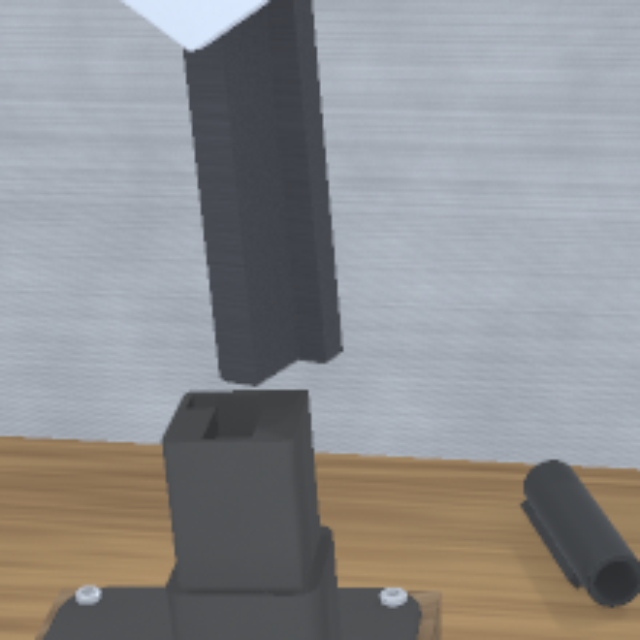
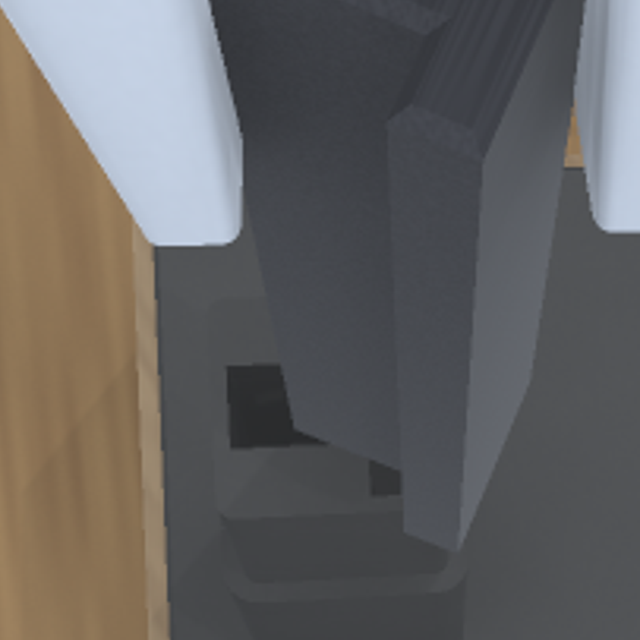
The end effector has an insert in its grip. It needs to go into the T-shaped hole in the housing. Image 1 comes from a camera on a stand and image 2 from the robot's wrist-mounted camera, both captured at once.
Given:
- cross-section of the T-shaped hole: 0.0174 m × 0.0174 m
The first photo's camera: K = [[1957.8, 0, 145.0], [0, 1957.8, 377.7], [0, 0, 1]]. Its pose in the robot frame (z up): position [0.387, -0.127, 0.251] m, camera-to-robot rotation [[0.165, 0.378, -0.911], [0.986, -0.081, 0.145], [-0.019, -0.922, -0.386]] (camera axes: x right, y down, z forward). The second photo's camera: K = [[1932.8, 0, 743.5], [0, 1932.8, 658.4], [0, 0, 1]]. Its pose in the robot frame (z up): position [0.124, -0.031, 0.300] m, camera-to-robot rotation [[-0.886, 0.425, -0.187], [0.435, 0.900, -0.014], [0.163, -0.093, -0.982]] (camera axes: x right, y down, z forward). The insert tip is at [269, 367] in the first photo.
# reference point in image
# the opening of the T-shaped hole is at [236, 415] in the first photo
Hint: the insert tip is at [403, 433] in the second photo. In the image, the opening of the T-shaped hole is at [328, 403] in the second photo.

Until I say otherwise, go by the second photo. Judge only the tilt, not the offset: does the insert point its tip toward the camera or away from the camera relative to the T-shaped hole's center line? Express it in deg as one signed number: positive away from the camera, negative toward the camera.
-1
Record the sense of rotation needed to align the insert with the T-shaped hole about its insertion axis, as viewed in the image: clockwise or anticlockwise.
anticlockwise
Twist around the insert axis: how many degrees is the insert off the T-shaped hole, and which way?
26°, clockwise
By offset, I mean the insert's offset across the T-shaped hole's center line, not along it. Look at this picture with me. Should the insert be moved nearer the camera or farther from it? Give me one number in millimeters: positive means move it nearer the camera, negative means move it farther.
-5.0 mm
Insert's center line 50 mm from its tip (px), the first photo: [237, 52]
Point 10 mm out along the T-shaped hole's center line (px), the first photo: [230, 355]
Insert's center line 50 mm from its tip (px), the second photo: [393, 181]
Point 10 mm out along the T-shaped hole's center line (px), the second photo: [322, 366]
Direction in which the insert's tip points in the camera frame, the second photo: [-0.16, 0.19, 0.97]
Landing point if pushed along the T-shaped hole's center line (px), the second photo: [404, 451]
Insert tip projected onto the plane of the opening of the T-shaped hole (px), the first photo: [272, 399]
